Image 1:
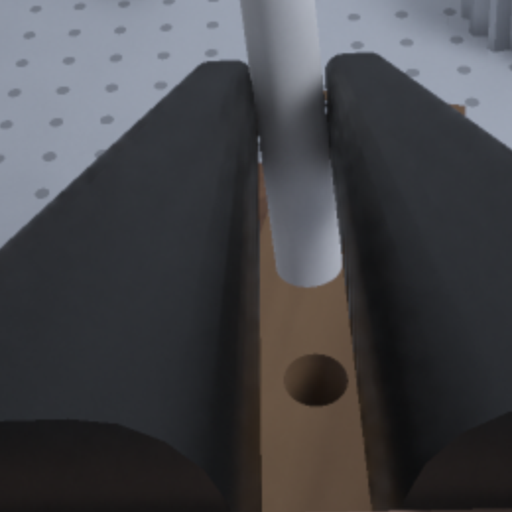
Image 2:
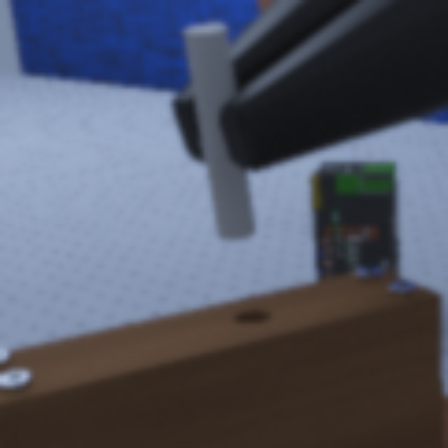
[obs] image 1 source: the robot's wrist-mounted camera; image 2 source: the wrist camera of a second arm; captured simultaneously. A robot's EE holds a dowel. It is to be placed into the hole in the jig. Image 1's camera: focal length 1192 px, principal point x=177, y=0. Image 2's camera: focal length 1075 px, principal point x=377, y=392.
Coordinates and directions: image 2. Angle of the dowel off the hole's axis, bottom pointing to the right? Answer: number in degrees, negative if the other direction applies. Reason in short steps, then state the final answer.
Bottom at x=237, y=233
30 mm back along its center line: x=211, y=67
If it were straight, that would be at x=221, y=63
The difference has a component of 10.1 px to the left
At about 5.96 px/mm, that's 10.1 / 5.96 = 1.7 mm
Its top leans asin(1.7 / 30) = 3° that way, so its bottom points to the right
Final answer: 3
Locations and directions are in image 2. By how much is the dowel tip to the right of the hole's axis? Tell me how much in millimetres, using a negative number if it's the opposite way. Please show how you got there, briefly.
Bottom at x=237, y=233, hole at x=252, y=317
Gap along the axis ≈ 16.8 mm
Pushed straight in, it lands at x=245, y=319
Its miss has a component of 7.5 px to the left
Scale that way ≈ 5.33 px/mm
Offset = 7.5 / 5.33 = 1.4 mm
Final answer: -1.4
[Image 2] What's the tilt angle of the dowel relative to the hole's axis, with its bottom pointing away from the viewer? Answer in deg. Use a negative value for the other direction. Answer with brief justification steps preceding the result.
If it were straight, the dowel would be seen about 75° from end-on
It's seen about 69° from end-on
Its top leans 75 - 69 = 6° toward the viewer, so its bottom points away from the viewer
Final answer: 6
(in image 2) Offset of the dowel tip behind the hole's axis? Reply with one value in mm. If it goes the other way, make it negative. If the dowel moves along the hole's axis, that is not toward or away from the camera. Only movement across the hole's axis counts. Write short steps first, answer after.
Image 2: bottom at x=237, y=233, hole at x=252, y=317
Image 1: bottom at x=309, y=264, hole at x=315, y=379
Let g be the gap along the axis, d the offset away from image 2's camera, and s the offset to the right in image 2
s ≈ -1.4 mm
In image 2 it looks 15.5 mm out along the axis: 0.94 g + 0.33 d = 15.5
In image 1 it looks 0.0 mm across the axis (right is positive): 0.78 d - 0.63 s = 0.0
Solving: g = 16.9 mm, d = -1.1 mm
Final answer: -1.1
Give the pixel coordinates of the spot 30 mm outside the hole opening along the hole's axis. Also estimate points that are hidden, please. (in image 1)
x=304, y=186
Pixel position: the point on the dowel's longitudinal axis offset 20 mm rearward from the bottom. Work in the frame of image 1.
x=290, y=109
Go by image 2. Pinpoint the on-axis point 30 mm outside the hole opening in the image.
x=238, y=159
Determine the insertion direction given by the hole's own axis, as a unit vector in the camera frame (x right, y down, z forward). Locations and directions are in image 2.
[0.04, 0.91, 0.40]
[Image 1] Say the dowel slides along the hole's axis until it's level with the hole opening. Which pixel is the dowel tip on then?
x=314, y=366
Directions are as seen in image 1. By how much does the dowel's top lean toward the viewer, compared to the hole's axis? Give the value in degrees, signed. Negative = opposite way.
-6
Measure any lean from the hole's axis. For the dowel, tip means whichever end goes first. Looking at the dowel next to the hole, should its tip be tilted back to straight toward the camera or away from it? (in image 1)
Its tip should be tilted back away from the camera.
